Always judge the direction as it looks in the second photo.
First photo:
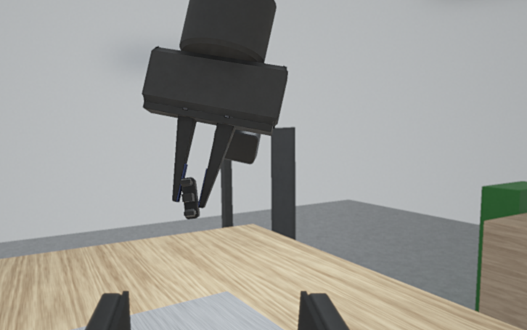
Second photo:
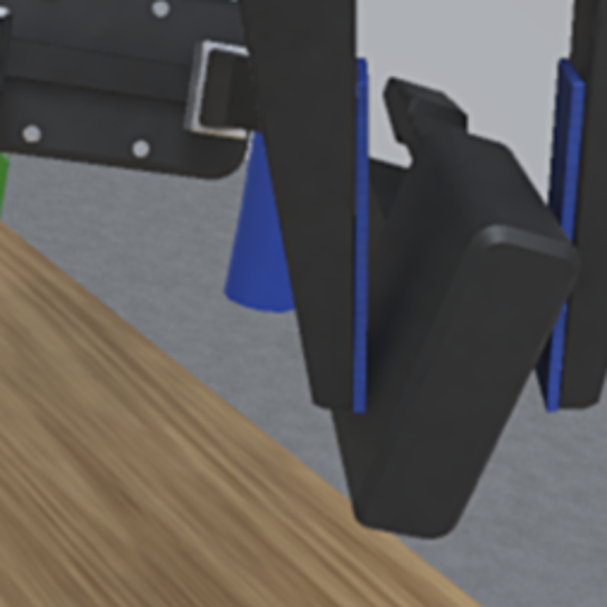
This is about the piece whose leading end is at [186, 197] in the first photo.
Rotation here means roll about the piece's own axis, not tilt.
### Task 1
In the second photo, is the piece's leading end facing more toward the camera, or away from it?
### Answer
Away

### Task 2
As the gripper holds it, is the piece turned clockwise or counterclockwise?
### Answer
Clockwise
